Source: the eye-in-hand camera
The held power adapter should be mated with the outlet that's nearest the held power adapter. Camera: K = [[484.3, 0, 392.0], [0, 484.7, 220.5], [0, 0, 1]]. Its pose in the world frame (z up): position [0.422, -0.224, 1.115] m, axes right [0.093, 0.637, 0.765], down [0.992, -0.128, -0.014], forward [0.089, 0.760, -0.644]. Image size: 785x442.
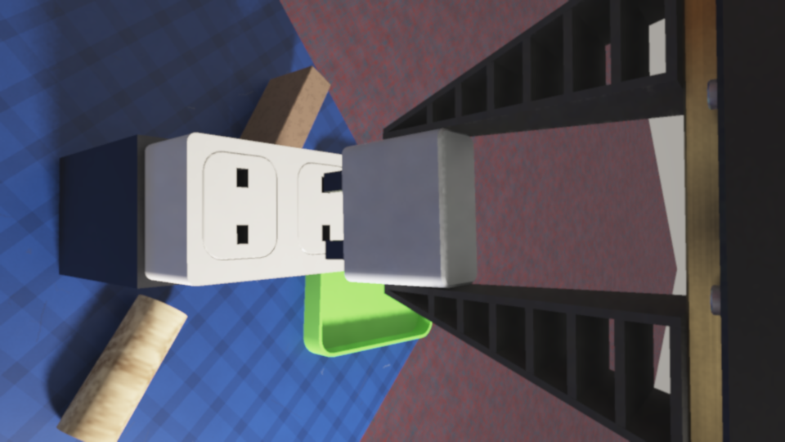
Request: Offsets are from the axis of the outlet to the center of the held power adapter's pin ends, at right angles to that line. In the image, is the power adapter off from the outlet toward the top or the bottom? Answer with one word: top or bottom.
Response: bottom

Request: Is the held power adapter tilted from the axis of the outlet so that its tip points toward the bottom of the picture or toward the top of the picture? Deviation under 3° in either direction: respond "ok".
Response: ok

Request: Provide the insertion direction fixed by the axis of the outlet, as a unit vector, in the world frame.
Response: [0.00, 0.00, -1.00]

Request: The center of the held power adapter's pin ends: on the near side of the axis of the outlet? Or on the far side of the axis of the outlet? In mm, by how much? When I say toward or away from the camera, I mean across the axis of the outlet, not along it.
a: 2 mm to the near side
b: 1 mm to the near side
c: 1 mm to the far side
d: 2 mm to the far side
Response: d

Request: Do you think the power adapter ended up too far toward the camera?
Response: No

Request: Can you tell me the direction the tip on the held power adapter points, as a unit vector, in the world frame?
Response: [0.02, 0.01, -1.00]

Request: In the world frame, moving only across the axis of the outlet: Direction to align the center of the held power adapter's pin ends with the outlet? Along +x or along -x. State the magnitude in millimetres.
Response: -x, 5 mm

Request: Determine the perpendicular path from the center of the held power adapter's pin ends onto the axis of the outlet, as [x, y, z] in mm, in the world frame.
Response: [-5.1, -1.6, 0.0]

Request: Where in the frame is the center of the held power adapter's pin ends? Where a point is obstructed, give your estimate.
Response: [328, 216]

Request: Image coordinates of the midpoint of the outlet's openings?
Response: [242, 206]

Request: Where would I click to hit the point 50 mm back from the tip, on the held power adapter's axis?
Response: [454, 208]

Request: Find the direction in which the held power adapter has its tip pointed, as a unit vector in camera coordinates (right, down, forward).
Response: [-0.75, 0.04, 0.66]

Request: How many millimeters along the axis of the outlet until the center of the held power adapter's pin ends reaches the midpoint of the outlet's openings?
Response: 46 mm

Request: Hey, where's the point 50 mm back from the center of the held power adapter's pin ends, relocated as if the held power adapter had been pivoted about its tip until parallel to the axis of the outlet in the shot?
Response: [456, 212]

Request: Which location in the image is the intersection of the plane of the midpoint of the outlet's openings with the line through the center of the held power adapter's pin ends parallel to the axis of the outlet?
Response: [247, 218]
